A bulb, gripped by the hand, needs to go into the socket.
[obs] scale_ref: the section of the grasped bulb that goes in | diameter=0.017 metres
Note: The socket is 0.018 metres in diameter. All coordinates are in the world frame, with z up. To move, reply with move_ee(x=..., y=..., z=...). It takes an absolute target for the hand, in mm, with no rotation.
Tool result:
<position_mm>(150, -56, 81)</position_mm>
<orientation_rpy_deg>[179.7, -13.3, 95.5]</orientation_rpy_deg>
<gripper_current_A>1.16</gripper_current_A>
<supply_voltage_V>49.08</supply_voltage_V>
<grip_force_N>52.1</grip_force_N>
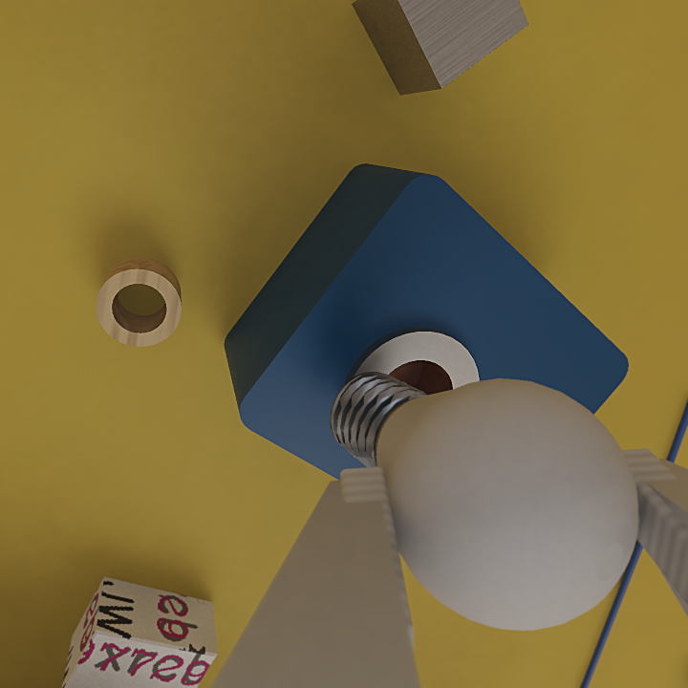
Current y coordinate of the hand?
-56
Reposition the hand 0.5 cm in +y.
move_ee(x=150, y=-51, z=81)
